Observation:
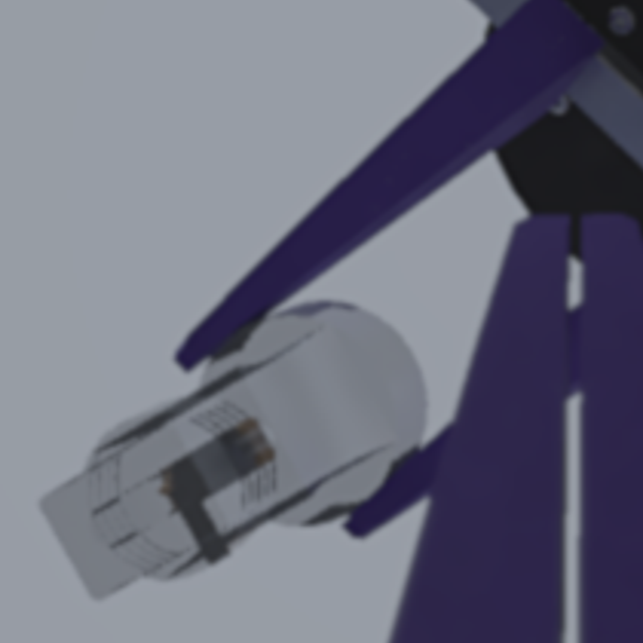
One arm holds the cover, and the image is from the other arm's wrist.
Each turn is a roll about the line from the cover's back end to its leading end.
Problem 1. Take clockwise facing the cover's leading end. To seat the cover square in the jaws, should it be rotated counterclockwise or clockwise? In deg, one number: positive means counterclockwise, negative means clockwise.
16

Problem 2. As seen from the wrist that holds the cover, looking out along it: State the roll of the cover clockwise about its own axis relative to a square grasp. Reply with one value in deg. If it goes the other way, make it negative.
-16
